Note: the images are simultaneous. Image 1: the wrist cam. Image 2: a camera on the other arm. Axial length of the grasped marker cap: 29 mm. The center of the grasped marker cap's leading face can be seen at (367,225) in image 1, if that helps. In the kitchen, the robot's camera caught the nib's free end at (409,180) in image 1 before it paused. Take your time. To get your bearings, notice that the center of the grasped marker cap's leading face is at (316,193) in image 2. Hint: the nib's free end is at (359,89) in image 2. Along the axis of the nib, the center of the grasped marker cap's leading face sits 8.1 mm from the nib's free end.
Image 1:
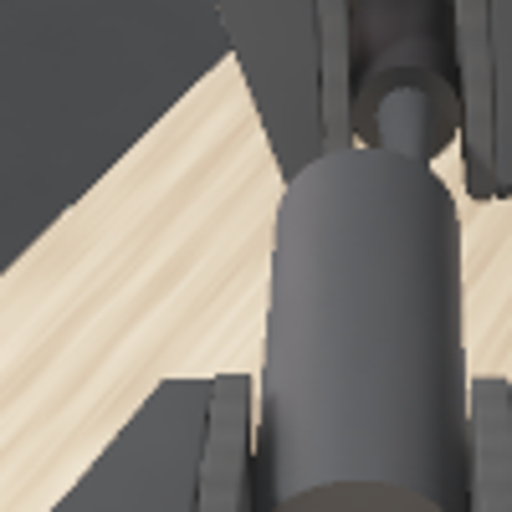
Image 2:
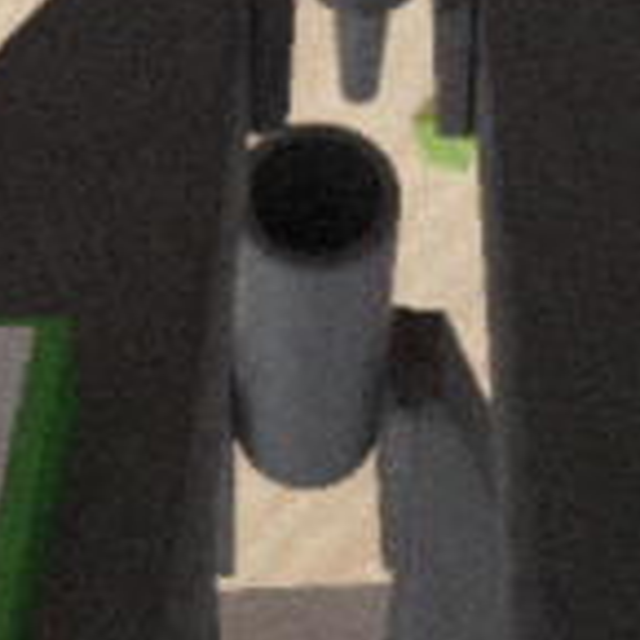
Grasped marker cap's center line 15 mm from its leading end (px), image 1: (363,385)
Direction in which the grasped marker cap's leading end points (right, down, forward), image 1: [-0.01, -0.53, 0.85]
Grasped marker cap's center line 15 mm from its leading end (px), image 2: (311,317)
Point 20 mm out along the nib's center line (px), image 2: (352,300)
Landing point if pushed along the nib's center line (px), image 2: (317,102)
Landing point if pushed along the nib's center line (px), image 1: (368,165)
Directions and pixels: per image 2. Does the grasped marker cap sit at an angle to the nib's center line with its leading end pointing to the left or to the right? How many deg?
1 deg right
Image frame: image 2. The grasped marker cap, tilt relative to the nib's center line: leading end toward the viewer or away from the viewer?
Toward
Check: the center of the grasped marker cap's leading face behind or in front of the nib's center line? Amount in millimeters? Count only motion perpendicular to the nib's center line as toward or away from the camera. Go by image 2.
1.0 mm in front
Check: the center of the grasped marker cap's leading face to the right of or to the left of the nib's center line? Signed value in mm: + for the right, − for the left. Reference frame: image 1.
-2.3
